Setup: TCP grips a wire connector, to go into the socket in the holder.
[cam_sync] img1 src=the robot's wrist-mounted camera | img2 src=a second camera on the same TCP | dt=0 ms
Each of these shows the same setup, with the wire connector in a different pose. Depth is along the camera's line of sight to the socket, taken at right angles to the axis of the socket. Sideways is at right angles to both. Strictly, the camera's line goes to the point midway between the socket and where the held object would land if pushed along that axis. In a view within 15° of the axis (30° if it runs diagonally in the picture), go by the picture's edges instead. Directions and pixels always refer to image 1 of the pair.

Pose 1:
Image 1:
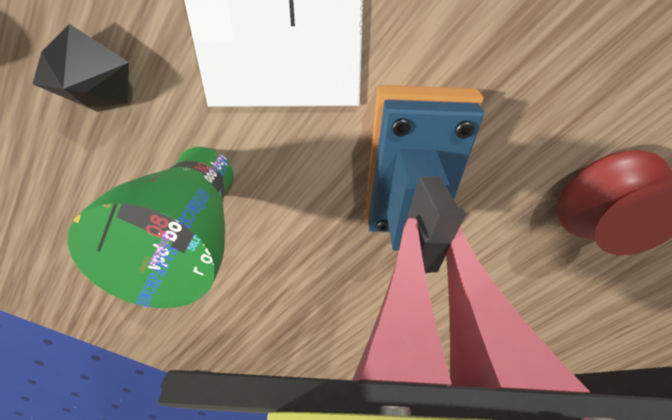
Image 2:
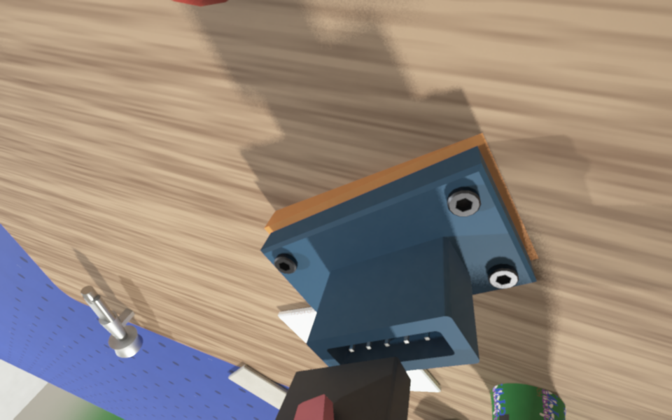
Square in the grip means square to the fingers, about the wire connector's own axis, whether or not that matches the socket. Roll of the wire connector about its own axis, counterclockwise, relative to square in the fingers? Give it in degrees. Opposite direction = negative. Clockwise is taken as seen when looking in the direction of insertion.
0
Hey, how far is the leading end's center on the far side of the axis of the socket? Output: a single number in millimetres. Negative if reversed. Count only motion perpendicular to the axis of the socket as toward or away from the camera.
-9.0
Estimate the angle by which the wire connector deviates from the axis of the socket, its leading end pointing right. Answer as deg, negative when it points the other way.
-7
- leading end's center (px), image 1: (420, 206)

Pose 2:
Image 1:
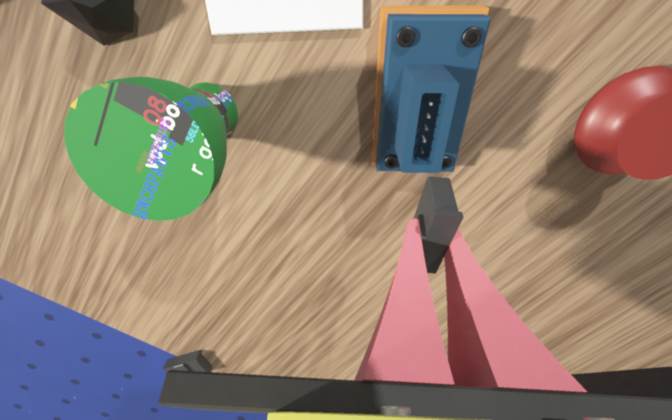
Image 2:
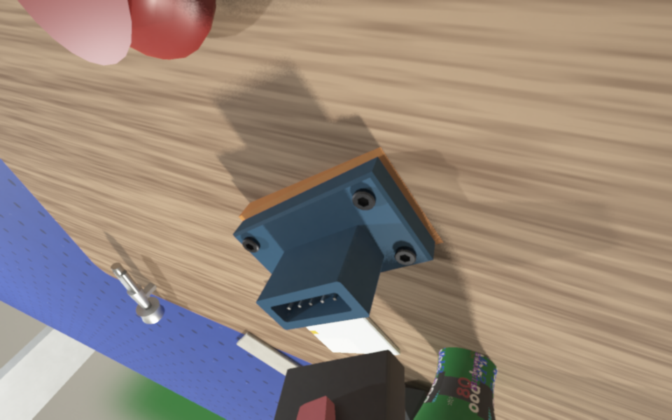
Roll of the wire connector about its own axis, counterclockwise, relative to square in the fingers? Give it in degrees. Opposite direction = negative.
0
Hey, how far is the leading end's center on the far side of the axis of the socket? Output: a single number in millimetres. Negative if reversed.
15.4
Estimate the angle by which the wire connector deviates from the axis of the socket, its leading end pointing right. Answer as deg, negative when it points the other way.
6
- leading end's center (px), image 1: (428, 205)

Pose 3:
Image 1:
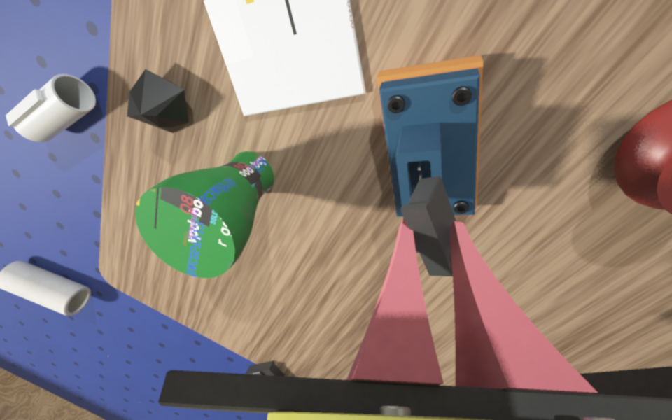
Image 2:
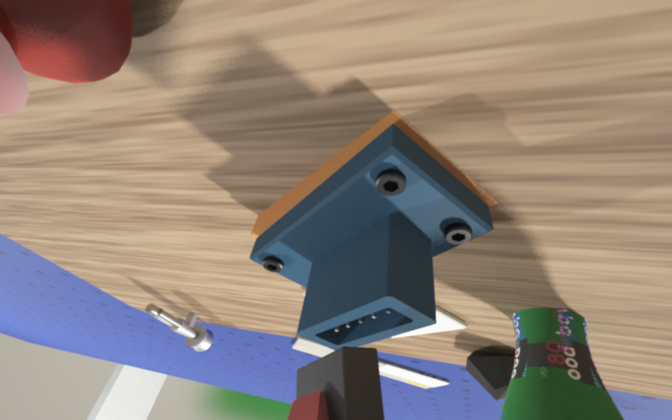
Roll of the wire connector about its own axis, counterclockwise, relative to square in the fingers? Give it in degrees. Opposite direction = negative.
33
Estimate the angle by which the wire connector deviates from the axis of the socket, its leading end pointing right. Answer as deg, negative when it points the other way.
14
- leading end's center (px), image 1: (441, 208)
